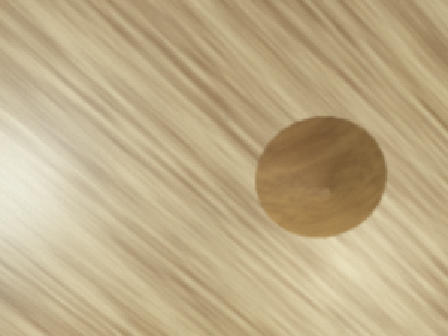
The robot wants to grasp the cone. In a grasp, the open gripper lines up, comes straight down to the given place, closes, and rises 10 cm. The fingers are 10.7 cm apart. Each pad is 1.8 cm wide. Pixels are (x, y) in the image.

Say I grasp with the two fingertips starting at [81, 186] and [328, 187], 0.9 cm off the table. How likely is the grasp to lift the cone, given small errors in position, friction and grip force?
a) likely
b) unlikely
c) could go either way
b
